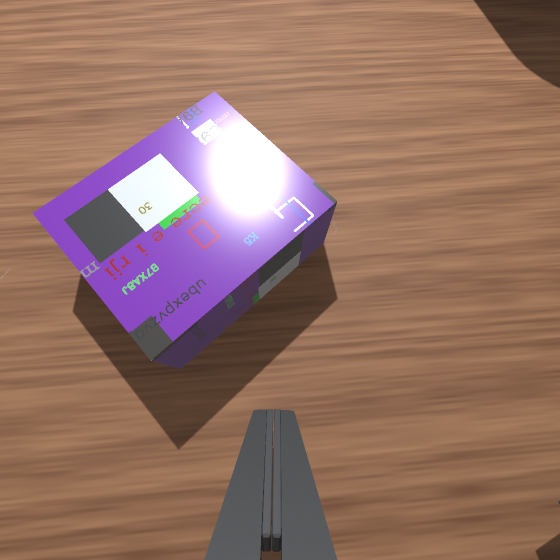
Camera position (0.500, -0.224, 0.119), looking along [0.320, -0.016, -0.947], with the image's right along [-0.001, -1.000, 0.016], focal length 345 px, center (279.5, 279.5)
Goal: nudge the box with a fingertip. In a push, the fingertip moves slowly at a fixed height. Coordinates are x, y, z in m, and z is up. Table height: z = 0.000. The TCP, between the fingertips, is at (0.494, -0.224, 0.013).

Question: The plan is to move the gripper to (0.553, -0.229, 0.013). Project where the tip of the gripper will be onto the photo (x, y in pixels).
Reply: (287, 231)

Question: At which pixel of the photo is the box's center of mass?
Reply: (197, 230)

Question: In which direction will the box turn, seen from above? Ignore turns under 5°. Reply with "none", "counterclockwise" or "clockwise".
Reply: counterclockwise
